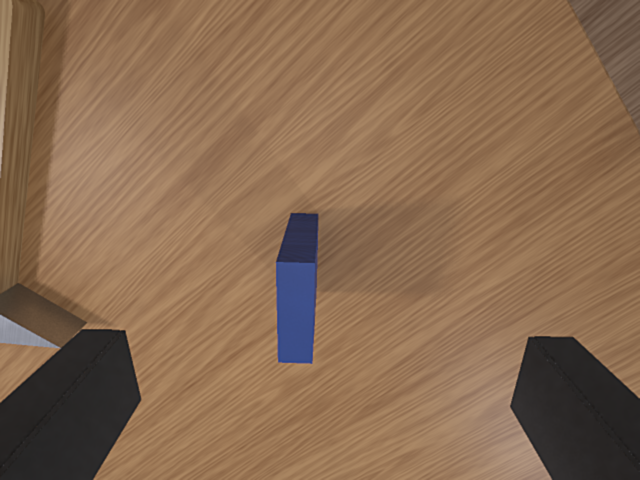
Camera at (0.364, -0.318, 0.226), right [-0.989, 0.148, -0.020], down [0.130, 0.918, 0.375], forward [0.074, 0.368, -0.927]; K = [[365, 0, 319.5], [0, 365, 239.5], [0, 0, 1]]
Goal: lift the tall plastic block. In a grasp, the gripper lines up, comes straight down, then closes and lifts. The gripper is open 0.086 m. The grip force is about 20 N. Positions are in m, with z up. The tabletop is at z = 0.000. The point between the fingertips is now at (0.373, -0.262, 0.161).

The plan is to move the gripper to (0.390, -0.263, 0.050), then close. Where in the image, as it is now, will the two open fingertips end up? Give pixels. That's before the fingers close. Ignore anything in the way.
(208, 215) and (377, 217)

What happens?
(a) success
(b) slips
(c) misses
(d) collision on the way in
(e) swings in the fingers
c

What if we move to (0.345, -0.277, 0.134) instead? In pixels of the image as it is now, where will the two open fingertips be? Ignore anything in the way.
(260, 240) and (579, 244)
